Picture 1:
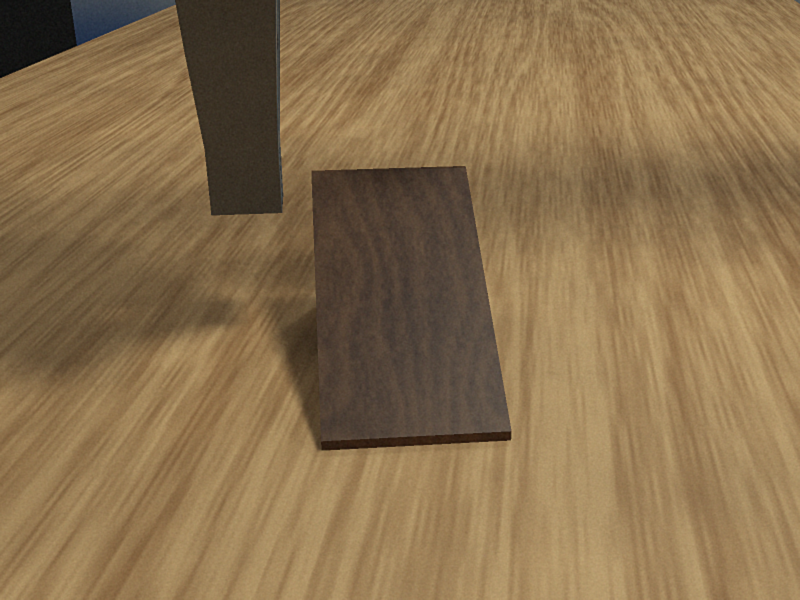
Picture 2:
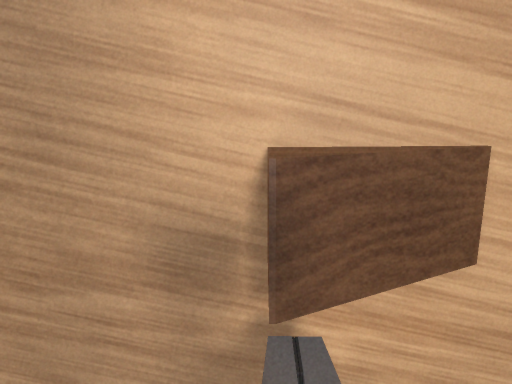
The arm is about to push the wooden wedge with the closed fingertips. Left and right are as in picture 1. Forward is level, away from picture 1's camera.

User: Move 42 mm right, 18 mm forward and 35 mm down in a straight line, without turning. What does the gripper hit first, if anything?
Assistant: The wooden wedge
